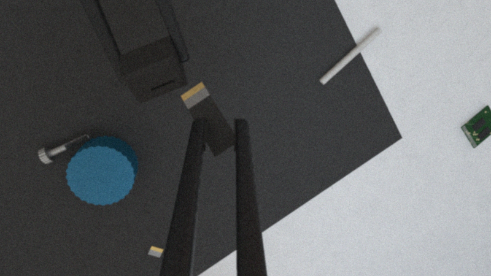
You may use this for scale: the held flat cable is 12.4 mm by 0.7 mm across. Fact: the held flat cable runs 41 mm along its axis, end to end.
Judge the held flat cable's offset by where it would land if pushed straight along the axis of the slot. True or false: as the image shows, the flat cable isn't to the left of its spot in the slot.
True
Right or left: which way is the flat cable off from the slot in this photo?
It's off to the right.
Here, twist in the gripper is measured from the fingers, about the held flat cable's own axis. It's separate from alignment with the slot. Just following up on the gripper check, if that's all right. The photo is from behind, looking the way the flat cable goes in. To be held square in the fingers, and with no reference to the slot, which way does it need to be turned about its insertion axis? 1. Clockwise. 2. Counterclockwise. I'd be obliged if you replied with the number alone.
1
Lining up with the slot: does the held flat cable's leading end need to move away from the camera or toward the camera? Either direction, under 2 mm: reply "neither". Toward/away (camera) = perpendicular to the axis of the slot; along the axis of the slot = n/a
away
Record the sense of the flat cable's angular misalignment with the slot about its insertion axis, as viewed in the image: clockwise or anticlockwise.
anticlockwise
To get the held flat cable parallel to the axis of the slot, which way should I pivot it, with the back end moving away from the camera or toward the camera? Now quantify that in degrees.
toward, 4.2 degrees
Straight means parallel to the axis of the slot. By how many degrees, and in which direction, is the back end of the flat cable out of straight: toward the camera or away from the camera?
4.2°, away from the camera
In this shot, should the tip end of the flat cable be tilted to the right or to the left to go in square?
It should be tilted to the right.
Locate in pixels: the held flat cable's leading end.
(191, 89)
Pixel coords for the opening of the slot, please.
(163, 85)
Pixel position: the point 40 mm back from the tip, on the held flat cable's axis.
(226, 147)
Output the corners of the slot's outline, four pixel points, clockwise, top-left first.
(151, 89), (174, 79), (175, 81), (152, 90)
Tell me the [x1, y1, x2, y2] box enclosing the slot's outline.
[151, 79, 175, 90]
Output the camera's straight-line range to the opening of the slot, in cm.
18.2 cm
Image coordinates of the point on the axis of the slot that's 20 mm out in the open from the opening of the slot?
(167, 110)
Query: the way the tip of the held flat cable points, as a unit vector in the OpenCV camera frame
[-0.45, -0.69, 0.57]
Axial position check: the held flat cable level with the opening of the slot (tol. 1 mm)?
no
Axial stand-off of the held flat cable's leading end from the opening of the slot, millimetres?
14.7 mm
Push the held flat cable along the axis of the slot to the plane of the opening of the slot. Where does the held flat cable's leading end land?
(187, 72)
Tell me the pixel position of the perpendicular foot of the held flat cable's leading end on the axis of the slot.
(166, 103)
